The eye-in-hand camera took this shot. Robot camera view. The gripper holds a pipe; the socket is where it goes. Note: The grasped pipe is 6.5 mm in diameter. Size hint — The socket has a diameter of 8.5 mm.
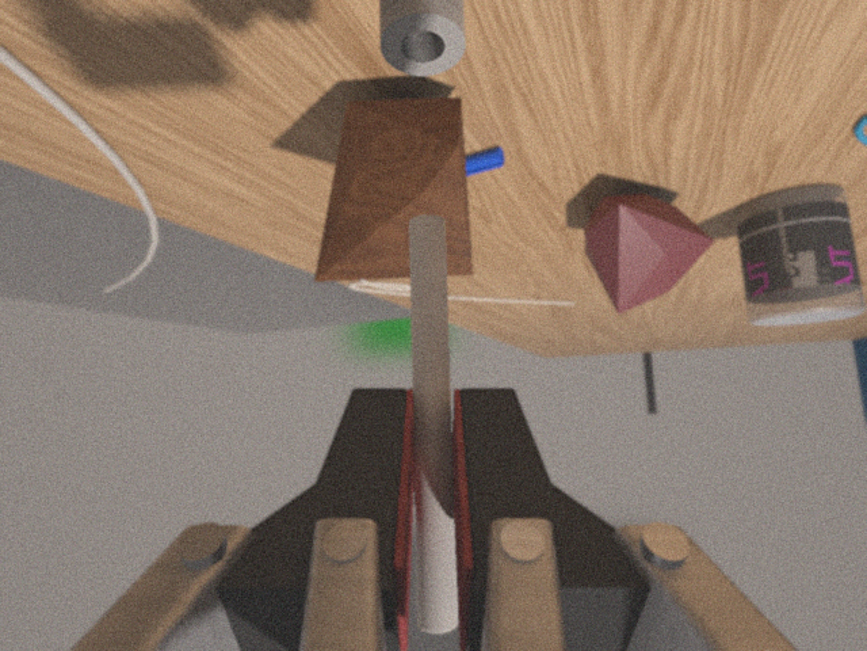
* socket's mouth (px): [422, 47]
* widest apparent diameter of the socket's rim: 45 px
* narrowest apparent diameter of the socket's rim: 32 px
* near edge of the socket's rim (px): [422, 30]
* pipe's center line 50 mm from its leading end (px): [434, 516]
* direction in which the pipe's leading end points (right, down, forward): [-0.03, -0.99, 0.15]
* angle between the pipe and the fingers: 51°
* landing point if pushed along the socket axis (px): [422, 44]
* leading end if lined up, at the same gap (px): [427, 223]
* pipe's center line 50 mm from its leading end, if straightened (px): [434, 516]
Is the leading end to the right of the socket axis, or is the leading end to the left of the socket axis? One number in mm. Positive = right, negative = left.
0.0
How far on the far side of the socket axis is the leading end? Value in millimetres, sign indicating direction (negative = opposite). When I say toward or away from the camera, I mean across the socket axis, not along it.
-0.8
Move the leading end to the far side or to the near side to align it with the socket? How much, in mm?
far side, 0.8 mm
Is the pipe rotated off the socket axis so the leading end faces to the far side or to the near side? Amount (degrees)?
0°
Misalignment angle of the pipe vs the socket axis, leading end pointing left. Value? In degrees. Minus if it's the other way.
0
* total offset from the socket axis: 0.8 mm
